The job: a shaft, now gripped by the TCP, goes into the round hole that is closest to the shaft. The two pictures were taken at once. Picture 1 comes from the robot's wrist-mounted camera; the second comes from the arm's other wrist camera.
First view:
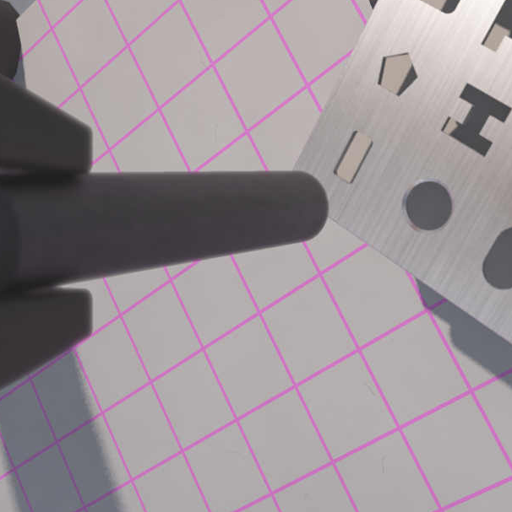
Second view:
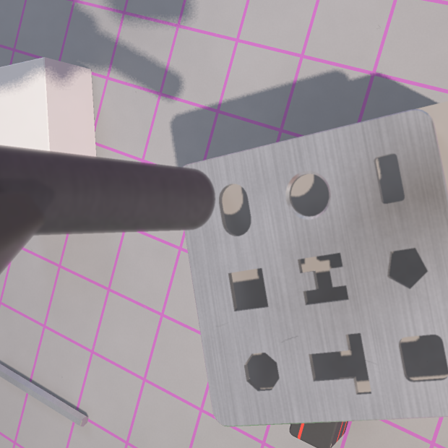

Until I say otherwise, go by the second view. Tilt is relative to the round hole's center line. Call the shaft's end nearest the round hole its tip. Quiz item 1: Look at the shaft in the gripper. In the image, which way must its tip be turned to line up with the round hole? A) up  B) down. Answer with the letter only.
A
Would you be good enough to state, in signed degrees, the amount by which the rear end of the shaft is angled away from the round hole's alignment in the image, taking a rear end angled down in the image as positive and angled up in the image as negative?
-2°
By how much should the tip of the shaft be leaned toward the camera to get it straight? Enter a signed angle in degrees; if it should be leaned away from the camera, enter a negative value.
-2°
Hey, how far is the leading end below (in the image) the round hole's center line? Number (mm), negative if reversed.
0.7
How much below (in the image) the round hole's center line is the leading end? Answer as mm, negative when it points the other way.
0.7
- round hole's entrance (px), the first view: [427, 205]
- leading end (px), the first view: [297, 206]
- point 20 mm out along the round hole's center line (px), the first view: [401, 206]
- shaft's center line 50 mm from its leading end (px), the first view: [117, 223]
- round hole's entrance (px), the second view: [307, 195]
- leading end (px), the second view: [188, 199]
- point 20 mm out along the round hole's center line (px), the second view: [285, 195]
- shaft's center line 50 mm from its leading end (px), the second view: [24, 191]
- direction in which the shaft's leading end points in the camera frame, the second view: [0.44, 0.05, 0.90]
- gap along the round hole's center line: 76.4 mm
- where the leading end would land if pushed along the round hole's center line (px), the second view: [305, 197]
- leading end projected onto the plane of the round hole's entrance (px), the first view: [430, 205]
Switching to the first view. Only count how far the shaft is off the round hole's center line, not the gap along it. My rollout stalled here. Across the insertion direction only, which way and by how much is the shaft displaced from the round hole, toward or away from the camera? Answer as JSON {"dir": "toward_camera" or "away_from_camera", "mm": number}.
{"dir": "toward_camera", "mm": 1.1}
